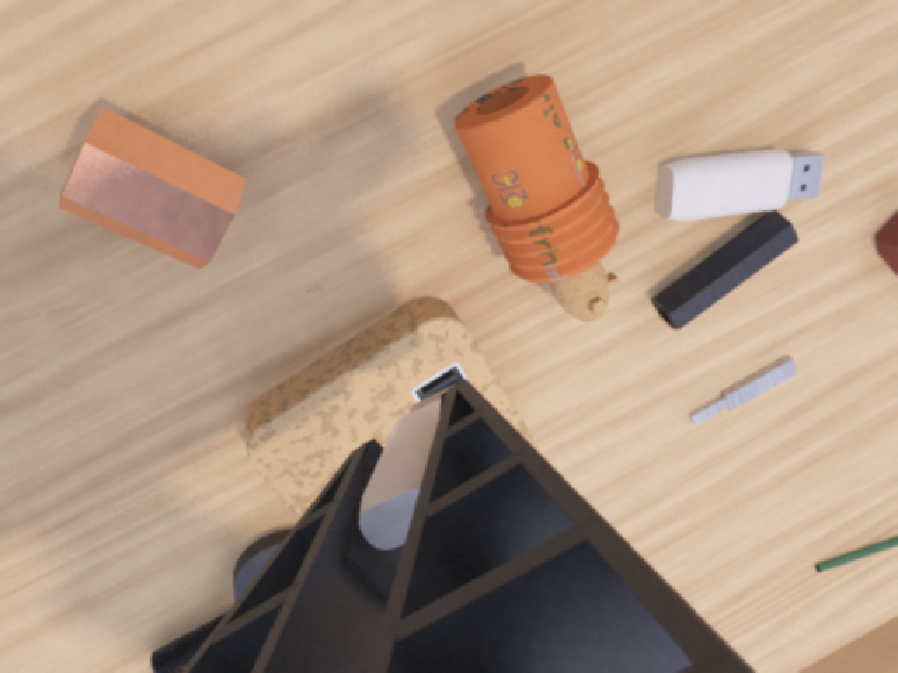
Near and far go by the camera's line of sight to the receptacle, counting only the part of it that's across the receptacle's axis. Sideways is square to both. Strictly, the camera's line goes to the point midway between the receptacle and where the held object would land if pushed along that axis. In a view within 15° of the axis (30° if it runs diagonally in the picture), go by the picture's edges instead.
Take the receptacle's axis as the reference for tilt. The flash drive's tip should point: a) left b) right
a
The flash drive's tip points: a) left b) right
b
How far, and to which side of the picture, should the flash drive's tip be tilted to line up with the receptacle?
17° to the left
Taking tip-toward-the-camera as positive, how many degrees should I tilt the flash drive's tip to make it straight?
16 degrees
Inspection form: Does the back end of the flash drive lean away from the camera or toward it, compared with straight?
The back end leans 16° toward the camera.
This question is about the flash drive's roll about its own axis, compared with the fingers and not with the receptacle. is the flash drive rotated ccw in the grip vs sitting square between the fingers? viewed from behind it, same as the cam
no
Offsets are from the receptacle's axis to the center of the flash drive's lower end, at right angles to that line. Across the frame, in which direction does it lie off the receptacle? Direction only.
left
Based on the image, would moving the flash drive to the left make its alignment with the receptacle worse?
Yes
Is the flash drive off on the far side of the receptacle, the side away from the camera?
No
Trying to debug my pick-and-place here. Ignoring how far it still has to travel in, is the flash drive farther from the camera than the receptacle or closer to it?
Closer
